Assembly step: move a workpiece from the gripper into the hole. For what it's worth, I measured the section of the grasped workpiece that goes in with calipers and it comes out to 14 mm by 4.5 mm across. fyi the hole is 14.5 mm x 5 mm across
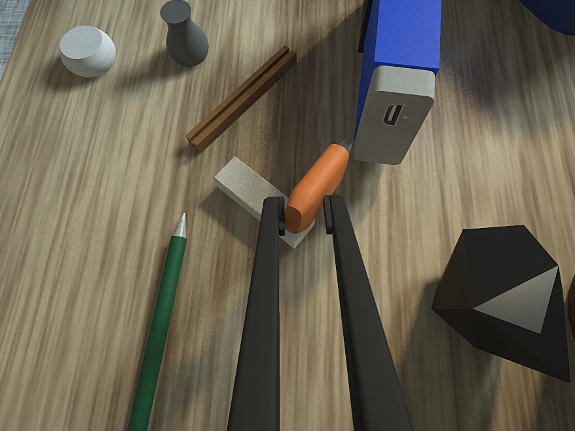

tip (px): (344,151)
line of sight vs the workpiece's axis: 41°
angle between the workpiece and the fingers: 31°
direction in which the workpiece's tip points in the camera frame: [0.49, -0.60, 0.63]
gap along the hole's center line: 12.9 mm
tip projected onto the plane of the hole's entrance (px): (347,125)
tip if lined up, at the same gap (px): (390,143)
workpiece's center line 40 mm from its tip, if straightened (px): (334,243)

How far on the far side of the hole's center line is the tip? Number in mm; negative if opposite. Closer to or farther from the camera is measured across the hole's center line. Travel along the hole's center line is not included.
9.6

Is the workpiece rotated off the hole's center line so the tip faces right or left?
right

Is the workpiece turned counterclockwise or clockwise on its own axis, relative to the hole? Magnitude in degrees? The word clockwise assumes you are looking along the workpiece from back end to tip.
0°

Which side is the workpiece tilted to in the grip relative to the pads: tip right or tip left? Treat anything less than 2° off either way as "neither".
right

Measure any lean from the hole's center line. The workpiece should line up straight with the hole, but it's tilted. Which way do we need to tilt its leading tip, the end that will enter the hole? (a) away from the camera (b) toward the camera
b

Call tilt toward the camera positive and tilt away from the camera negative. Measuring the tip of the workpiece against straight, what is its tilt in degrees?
-26°

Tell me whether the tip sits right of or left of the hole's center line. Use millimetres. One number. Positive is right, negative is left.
-17.6
